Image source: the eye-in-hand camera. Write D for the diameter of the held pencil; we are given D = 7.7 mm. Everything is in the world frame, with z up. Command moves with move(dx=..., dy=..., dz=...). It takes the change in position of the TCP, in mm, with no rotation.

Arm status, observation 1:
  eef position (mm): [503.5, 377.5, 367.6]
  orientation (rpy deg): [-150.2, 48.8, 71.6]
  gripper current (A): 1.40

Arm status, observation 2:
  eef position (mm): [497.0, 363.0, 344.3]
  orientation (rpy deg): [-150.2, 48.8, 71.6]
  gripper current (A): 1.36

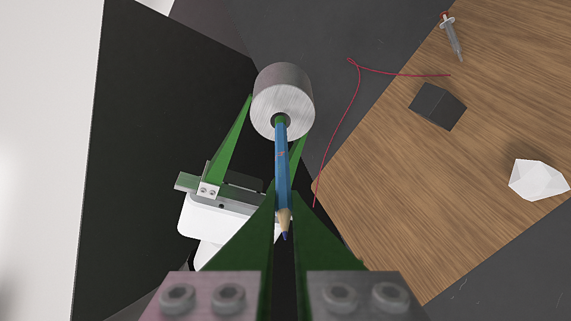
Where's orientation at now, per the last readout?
[-150.2, 48.8, 71.6]
